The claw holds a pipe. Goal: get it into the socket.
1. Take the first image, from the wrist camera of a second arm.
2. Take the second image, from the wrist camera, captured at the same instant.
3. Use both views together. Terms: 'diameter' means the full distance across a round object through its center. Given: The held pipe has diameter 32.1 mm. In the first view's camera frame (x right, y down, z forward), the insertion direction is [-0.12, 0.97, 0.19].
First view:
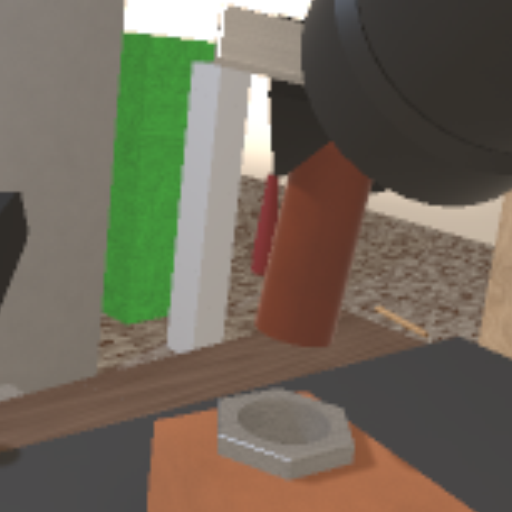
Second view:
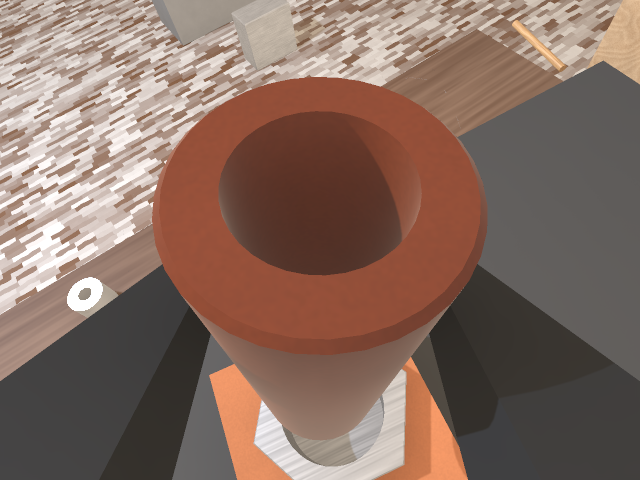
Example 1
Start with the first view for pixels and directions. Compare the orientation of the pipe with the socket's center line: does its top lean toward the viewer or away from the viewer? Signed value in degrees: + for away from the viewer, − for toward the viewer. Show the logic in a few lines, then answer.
If it were straight, the pipe would be seen about 70° from end-on
It's seen about 72° from end-on
Its top leans 72 - 70 = 2° away from the viewer, so its tip points toward the viewer
=> 2
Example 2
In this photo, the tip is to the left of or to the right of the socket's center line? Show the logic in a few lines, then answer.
Tip at (293, 330), socket at (284, 420)
Gap along the axis ≈ 37.0 mm
Pushed straight in, it lands at (282, 417)
Its miss has a component of 2.0 px to the left
Scale that way ≈ 2.48 px/mm
Offset = 2.0 / 2.48 = 0.8 mm
=> left
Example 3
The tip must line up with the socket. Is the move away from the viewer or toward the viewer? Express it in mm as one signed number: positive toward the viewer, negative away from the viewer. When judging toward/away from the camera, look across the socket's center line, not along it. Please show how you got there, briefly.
Tip at (293, 330), socket at (284, 420)
Gap along the axis ≈ 37.0 mm
Pushed straight in, it lands at (282, 417)
Its miss has a component of 3.2 px away from the viewer
Scale that way ≈ 1.15 px/mm
Offset = 3.2 / 1.15 = 2.8 mm
=> 2.8
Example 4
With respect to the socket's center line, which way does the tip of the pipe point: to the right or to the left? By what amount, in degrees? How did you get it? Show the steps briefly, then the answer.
Tip at (293, 330)
50 mm back along its center line: (322, 209)
If it were straight, that would be at (309, 207)
The difference has a component of 13.7 px to the right
At about 2.6 px/mm, that's 13.7 / 2.6 = 5.3 mm
Its top leans asin(5.3 / 50) = 6° that way, so its tip points to the left
=> 6 degrees left
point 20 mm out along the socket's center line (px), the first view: (290, 374)
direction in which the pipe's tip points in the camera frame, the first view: [-0.22, 0.96, 0.17]
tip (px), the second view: (319, 378)
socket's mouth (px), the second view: (331, 407)
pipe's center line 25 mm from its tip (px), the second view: (319, 357)
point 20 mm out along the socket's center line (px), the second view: (326, 398)
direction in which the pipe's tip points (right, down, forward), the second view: [0.00, 0.49, 0.87]
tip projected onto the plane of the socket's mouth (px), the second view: (331, 398)
